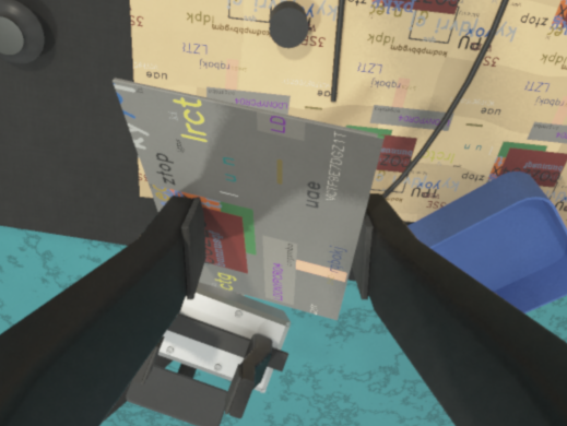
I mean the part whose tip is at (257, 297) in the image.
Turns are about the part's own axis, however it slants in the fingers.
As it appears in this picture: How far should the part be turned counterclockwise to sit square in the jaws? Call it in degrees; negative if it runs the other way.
17
